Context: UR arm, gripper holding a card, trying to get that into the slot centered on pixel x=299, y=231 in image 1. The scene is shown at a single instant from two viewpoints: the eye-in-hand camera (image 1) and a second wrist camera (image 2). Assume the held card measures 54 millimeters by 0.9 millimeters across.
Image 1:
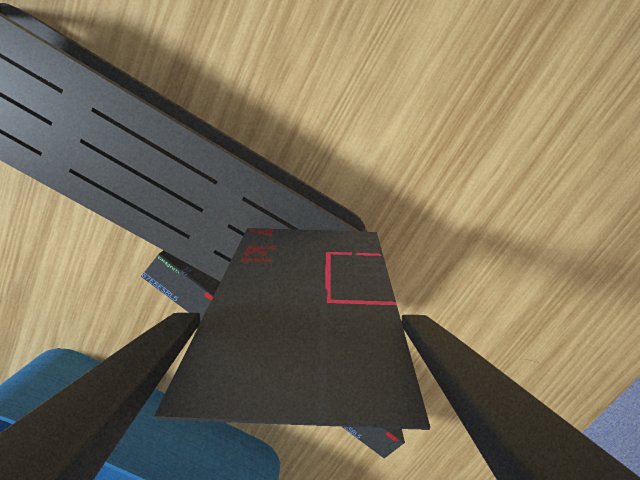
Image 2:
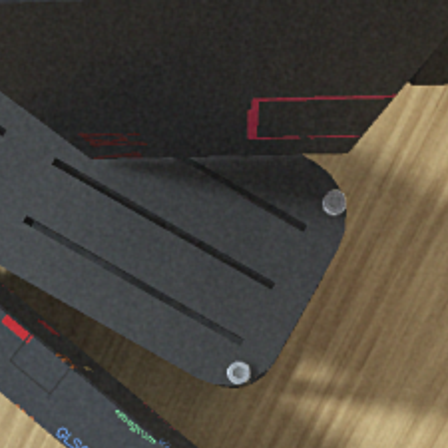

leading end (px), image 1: (311, 230)
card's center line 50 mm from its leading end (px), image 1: (303, 306)
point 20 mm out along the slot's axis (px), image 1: (294, 246)
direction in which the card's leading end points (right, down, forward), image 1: [0.03, -0.46, 0.89]
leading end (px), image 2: (218, 154)
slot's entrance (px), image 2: (194, 165)
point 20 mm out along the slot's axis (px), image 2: (184, 128)
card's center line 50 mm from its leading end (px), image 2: (204, 93)
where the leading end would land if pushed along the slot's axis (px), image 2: (219, 158)
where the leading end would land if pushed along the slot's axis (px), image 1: (312, 229)

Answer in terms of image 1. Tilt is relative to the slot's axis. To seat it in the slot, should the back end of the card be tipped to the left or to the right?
left

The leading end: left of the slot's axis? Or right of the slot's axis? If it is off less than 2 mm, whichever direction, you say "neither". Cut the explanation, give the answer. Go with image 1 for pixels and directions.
right

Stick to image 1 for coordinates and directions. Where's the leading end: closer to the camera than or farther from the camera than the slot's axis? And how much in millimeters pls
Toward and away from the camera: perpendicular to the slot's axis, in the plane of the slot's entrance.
closer, 2.6 mm

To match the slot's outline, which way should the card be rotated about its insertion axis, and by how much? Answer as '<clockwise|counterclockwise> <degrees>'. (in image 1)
clockwise 29.7

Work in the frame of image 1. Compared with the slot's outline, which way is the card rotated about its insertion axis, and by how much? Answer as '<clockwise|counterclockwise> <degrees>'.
counterclockwise 29.7

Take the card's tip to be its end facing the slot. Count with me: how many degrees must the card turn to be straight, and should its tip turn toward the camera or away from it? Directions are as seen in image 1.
9.5 degrees, away from the camera.

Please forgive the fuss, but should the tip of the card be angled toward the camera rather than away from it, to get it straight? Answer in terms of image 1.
No

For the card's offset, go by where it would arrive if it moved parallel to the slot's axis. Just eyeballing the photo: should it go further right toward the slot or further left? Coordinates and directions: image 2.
It should go further left.

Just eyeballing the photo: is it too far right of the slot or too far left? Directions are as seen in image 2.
It's too far right.
